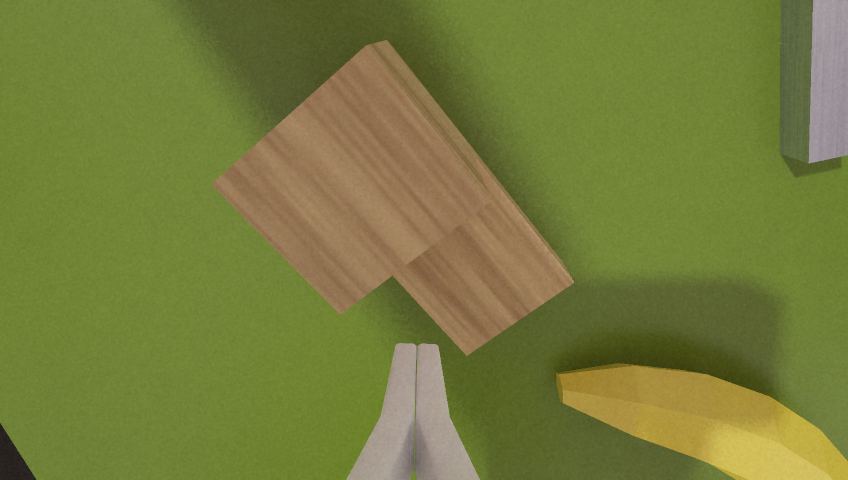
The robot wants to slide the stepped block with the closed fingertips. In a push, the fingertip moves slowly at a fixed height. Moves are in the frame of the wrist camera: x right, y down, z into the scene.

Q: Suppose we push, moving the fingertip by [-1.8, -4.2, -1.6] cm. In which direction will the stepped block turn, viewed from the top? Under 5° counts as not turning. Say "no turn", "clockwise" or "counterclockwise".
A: clockwise

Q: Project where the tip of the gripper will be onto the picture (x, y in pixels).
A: [333, 200]

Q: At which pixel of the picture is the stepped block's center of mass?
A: [397, 187]
